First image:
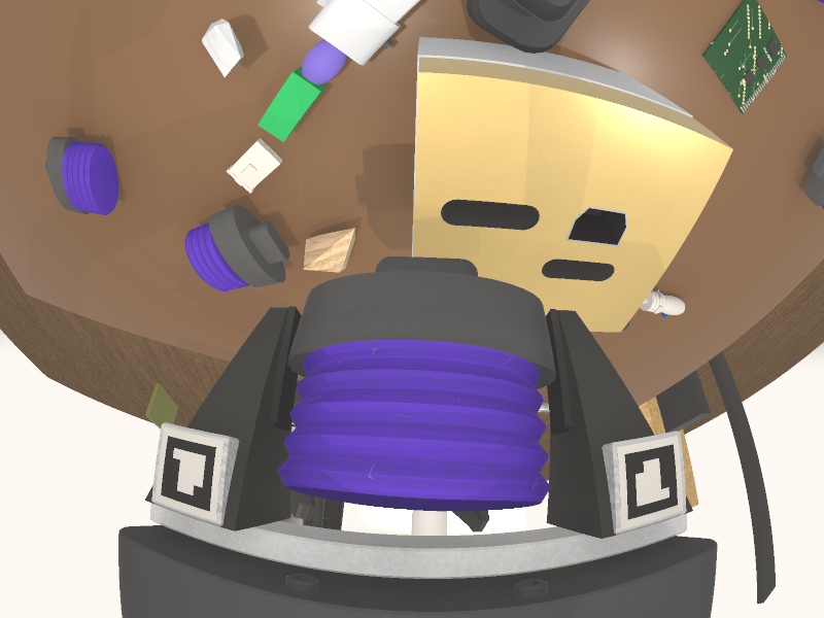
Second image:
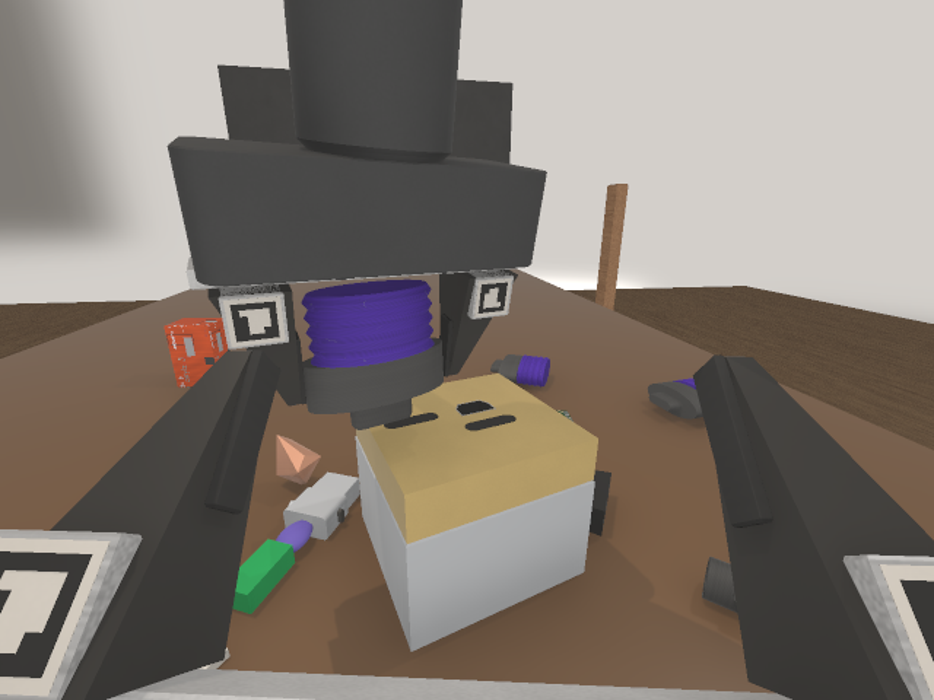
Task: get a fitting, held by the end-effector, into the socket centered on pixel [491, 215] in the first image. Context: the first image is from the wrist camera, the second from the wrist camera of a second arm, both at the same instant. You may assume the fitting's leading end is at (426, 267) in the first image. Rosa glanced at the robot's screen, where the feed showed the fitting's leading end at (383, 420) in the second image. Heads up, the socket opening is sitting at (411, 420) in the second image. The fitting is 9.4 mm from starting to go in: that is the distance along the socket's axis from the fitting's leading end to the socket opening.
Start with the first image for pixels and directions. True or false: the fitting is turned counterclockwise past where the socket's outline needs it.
True
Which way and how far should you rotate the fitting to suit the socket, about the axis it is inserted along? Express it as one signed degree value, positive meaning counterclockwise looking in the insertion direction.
-2°
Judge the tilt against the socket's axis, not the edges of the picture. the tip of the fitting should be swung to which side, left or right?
left
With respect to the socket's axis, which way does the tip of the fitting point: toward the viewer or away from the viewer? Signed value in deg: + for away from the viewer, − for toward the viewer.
0
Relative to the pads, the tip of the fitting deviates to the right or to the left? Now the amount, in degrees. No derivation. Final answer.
Right, 2 degrees
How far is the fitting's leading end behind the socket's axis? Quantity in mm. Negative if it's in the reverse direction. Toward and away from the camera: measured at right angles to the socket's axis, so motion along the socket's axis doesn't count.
8
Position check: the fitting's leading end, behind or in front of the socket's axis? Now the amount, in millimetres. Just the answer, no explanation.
Behind, 8 mm
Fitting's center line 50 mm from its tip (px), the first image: (414, 465)
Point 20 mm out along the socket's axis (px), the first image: (504, 268)
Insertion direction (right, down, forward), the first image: [0.03, -0.78, 0.63]
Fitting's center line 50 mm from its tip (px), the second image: (371, 306)
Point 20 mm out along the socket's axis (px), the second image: (410, 381)
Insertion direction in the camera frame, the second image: [-0.01, 0.95, 0.31]
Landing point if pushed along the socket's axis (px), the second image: (384, 439)
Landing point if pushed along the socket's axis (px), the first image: (426, 244)
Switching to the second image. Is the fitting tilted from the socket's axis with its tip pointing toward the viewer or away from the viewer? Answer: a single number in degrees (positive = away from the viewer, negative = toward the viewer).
1
